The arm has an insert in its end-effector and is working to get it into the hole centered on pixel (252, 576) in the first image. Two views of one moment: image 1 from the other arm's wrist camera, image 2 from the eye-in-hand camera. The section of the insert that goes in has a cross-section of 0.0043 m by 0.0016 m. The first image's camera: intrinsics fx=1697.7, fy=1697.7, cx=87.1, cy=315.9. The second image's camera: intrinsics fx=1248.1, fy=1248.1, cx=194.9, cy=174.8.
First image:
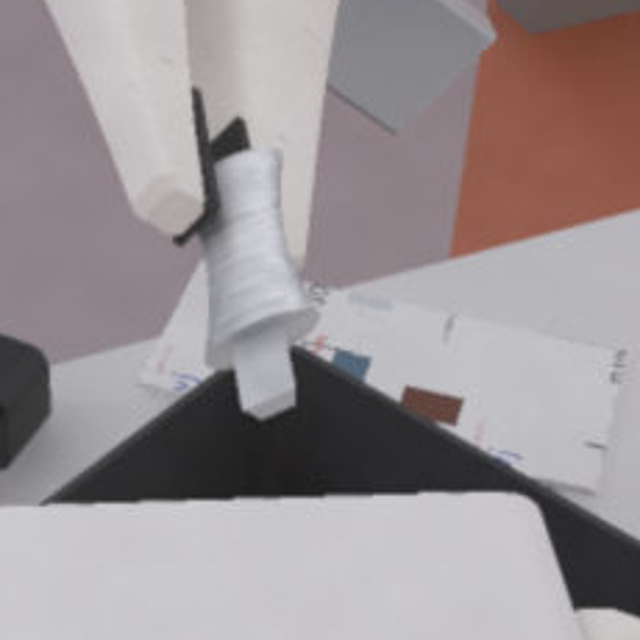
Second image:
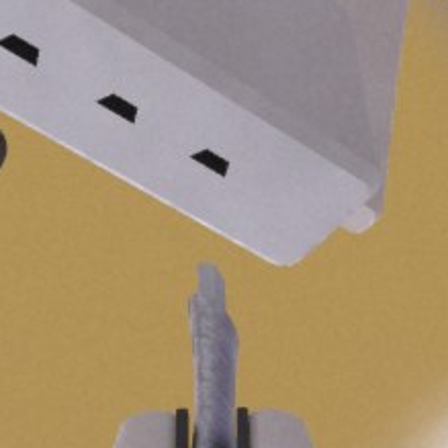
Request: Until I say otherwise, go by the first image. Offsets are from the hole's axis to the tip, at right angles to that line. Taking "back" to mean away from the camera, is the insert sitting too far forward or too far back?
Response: too far forward

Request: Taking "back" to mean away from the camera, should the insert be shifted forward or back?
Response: back

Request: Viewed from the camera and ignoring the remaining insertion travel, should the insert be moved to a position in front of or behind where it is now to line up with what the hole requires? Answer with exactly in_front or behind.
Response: behind

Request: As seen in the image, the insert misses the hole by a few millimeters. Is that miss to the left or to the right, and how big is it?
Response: To the right, 3.5 mm

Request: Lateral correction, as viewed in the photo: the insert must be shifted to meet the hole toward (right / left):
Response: Left
